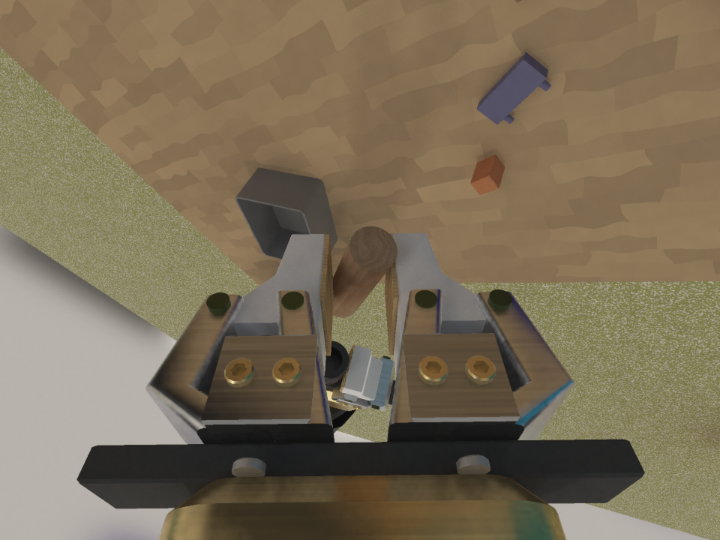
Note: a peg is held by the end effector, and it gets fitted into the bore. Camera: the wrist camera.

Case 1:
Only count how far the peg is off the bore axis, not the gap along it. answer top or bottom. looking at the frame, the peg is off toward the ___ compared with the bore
top
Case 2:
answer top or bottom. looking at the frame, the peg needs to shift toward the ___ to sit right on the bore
bottom
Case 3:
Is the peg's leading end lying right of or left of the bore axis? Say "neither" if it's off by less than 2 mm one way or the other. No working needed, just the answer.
neither
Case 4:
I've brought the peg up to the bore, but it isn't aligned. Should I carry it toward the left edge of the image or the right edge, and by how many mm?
The left edge, 1 mm
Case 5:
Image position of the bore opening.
(330, 359)
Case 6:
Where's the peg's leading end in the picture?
(341, 300)
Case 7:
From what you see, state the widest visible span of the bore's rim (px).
25 px
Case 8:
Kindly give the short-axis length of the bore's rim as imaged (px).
25 px
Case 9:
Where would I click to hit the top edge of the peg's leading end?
(342, 284)
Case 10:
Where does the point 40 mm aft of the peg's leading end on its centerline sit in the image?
(372, 249)
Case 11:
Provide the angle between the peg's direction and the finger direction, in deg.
66°
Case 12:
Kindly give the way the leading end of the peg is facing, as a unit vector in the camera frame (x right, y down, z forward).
[-0.22, 0.36, 0.91]
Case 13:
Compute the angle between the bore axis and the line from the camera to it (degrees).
10°
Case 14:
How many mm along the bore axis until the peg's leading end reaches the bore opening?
Can't tell exactly when looking along the axis: probably 51 to 71 mm. A look from the side would help.
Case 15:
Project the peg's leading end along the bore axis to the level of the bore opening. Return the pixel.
(333, 343)
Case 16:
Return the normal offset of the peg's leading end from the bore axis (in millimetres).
8 mm
